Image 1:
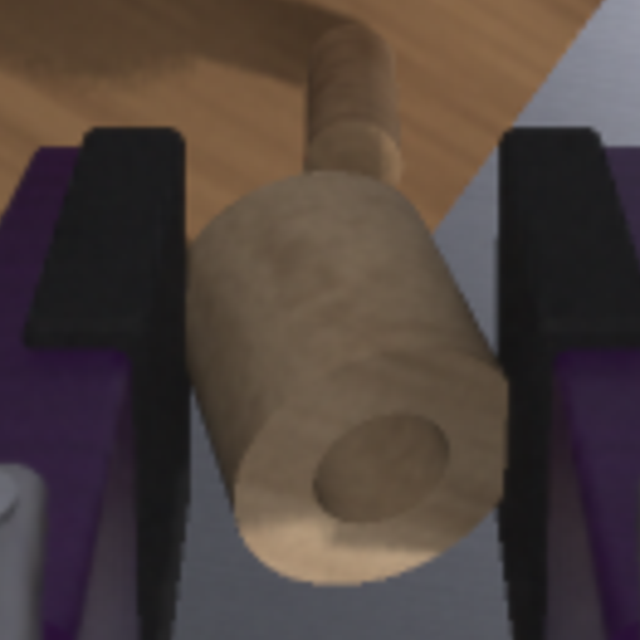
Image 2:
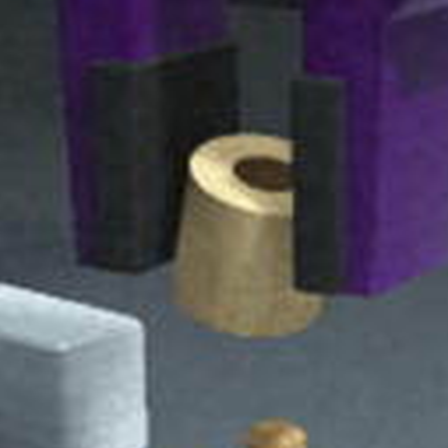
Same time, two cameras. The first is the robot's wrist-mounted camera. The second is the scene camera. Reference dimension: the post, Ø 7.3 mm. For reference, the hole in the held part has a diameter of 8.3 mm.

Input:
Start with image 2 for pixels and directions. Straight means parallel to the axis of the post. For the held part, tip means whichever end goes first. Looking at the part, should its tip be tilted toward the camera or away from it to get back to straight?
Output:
toward

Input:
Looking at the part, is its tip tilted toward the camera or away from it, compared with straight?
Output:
away

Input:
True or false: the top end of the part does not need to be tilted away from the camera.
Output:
False

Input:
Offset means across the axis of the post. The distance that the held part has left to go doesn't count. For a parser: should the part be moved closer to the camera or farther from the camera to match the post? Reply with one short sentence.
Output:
It should be moved closer to the camera.

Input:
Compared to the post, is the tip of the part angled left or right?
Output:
Left.

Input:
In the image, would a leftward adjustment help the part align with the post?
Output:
No

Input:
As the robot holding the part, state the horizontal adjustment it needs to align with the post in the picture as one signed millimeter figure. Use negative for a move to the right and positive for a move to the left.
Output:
-3 mm

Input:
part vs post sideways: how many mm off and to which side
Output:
3 mm, left
